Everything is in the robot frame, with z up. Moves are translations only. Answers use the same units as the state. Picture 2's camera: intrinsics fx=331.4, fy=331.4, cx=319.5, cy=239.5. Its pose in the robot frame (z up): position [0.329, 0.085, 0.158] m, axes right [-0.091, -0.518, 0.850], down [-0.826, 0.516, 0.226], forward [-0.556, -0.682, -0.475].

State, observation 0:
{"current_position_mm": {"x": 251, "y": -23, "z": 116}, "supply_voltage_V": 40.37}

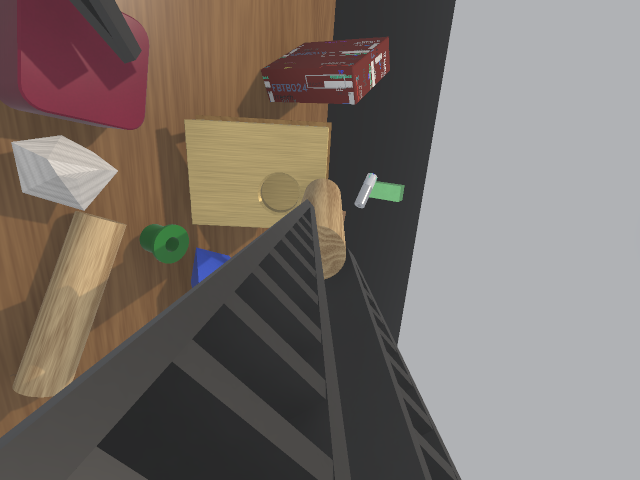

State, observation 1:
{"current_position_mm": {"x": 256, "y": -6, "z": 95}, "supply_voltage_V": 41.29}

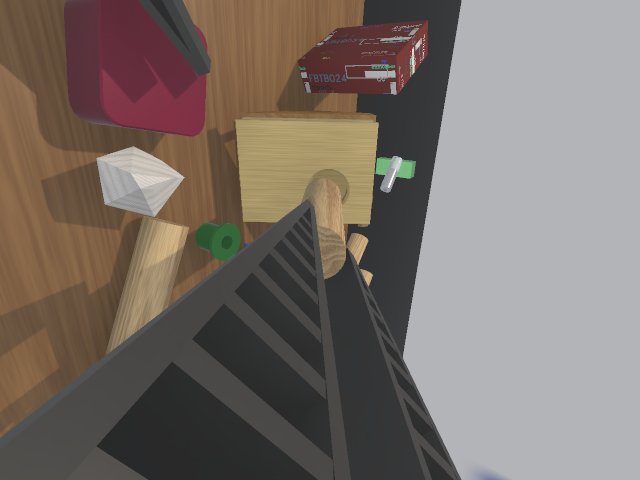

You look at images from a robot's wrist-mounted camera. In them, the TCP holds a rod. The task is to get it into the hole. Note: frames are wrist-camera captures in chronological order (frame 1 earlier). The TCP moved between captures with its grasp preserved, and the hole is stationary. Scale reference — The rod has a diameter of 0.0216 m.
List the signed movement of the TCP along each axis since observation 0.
{"x": 5, "y": 17, "z": -21}
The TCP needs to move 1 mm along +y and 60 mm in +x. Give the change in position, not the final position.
{"x": 60, "y": 1, "z": 0}
